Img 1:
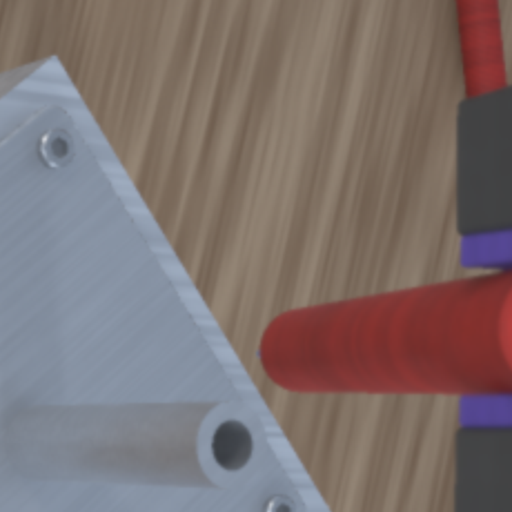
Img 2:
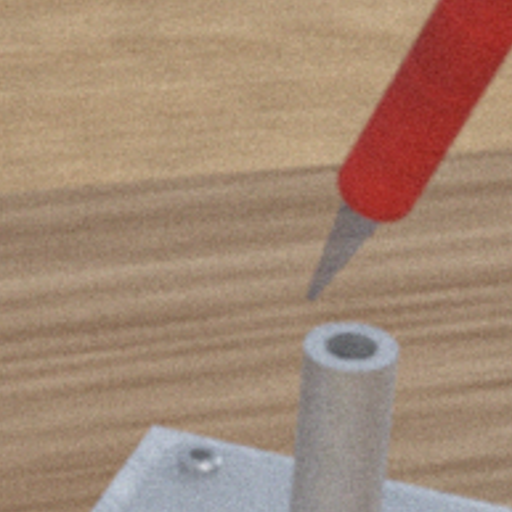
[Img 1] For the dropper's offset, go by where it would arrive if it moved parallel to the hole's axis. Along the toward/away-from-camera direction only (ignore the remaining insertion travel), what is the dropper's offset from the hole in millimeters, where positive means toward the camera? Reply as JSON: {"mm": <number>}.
{"mm": 5.1}
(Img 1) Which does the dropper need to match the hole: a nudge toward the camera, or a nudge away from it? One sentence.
It needs a nudge away from the camera.
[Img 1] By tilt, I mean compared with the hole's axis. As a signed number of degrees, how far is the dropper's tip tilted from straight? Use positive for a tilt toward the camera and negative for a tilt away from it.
-27°
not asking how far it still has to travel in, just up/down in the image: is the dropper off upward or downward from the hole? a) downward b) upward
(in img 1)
b
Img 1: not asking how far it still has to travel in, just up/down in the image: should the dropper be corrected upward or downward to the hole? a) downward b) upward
a
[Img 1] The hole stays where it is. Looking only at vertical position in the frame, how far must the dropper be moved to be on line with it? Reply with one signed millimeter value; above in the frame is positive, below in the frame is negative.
-10.6 mm
